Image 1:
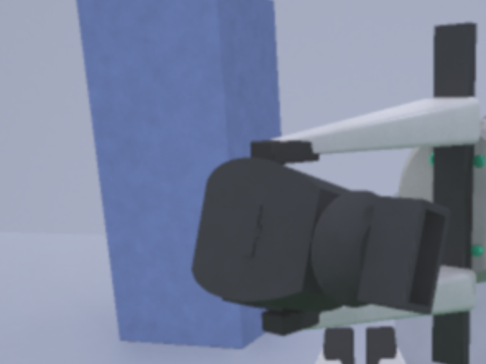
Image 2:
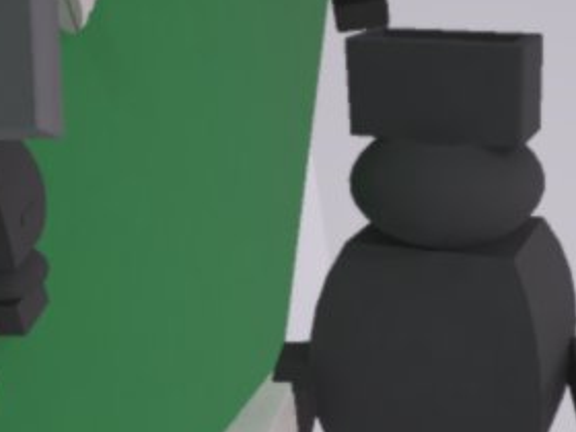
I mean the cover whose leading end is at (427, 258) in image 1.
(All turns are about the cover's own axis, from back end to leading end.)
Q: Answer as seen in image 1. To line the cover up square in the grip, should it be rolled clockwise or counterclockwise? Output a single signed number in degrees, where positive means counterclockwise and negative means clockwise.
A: +18
